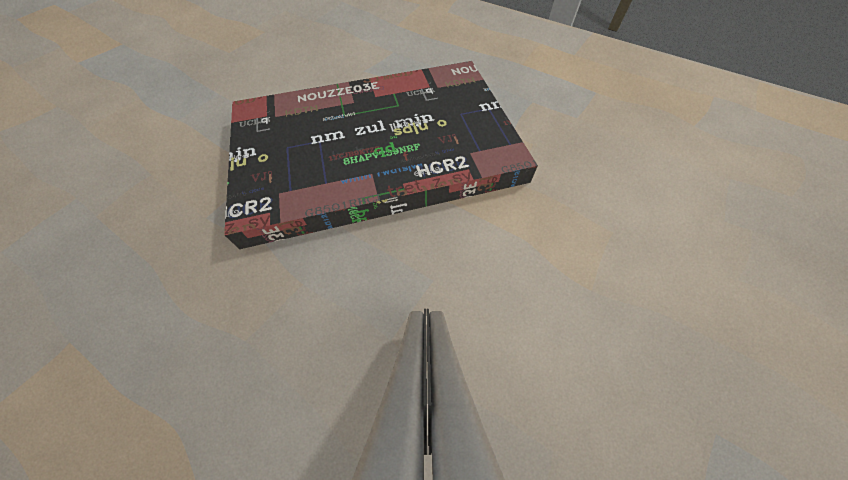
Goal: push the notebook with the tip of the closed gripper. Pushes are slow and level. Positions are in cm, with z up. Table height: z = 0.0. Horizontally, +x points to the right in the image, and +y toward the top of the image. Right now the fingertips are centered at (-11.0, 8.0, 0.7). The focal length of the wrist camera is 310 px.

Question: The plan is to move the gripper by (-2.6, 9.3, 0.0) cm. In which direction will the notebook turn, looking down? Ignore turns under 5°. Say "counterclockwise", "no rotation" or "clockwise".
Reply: no rotation
